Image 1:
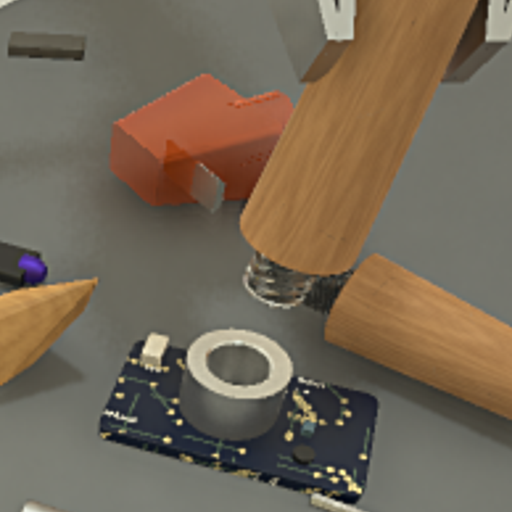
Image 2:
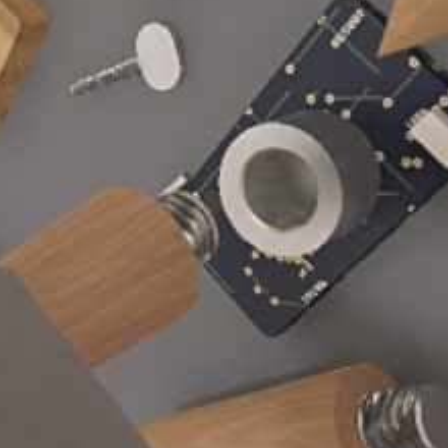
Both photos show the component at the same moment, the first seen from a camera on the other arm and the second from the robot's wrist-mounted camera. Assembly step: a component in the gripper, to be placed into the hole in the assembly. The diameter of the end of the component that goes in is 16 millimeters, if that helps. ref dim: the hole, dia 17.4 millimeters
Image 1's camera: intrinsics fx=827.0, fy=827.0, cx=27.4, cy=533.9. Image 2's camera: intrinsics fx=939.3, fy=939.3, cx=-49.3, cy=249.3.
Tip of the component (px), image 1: (272, 290)
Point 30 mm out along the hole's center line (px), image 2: (189, 228)
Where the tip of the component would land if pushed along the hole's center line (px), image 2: (261, 194)
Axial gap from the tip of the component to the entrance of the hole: 25.7 mm
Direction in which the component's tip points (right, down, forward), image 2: [0.77, -0.41, 0.49]

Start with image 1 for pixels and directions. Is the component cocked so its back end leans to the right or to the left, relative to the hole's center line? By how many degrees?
Right, 9°

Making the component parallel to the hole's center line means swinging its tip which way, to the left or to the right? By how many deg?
Right, 9°

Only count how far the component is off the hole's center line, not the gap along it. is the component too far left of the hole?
no

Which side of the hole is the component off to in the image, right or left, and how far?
Right, 3.2 mm
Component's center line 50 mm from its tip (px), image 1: (374, 80)
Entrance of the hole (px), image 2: (277, 190)
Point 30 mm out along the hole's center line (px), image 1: (265, 267)
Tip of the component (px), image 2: (188, 225)
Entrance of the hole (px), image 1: (239, 362)
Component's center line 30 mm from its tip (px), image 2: (81, 291)

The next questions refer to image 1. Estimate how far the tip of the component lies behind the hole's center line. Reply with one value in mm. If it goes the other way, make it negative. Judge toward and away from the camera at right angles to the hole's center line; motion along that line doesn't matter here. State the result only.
-2.1
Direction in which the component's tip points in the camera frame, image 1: [-0.17, 0.60, 0.78]
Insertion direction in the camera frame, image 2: [0.76, -0.27, 0.59]

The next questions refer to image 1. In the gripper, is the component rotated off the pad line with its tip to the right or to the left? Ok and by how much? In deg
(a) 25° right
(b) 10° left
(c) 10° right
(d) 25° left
b

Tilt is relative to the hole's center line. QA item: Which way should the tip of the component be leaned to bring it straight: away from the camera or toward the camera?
The tip should be leaned 4° away from the camera.

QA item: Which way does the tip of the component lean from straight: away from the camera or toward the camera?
The tip leans 4° toward the camera.
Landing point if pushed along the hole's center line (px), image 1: (249, 370)
